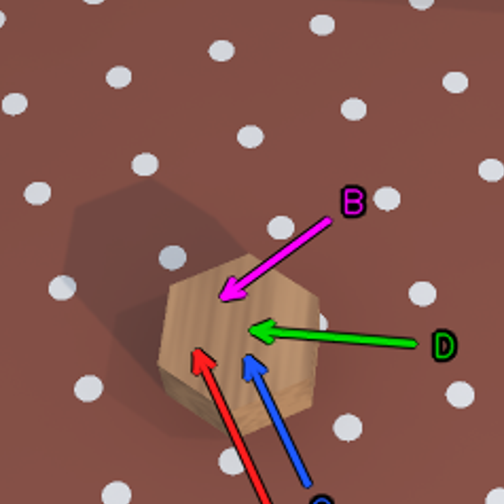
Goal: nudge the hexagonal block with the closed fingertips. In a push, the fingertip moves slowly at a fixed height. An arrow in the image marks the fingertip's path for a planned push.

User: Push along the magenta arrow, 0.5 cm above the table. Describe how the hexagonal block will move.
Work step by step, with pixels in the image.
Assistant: The push goes from (328, 220) to (224, 297).
In the image, it goes mostly left.
The center of mass is at (241, 346). Projected to the push's height, it's at (242, 353).
The push's line passes above the center of mass.
Pushing left, above the center of mass, turns it counterclockwise.
Answer: It slides, and turns counterclockwise by about 40° (seen from above).
